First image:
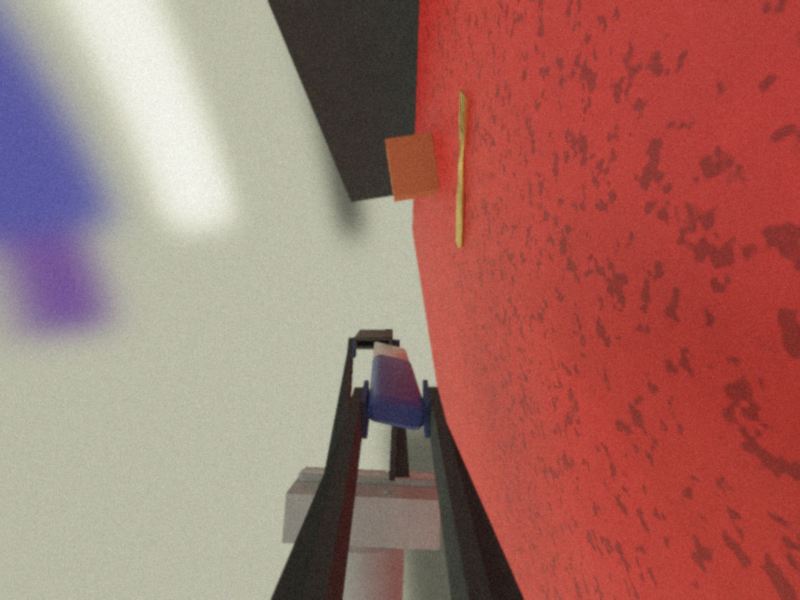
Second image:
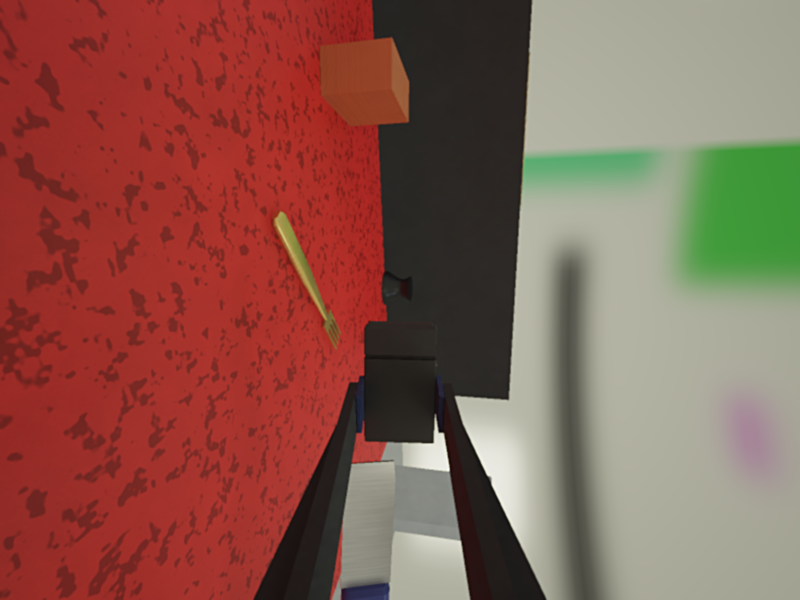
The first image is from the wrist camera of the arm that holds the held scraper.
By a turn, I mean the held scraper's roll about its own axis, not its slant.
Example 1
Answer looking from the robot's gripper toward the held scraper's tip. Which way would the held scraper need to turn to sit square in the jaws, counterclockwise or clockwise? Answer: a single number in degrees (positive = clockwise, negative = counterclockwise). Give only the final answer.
-14
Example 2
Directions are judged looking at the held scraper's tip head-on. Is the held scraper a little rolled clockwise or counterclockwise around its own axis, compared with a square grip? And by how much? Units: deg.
counterclockwise, 14°
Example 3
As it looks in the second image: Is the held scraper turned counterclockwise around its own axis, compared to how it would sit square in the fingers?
yes
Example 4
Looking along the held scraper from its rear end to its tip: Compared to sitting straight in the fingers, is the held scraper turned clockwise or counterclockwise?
clockwise
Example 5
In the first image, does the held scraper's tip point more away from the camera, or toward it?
away
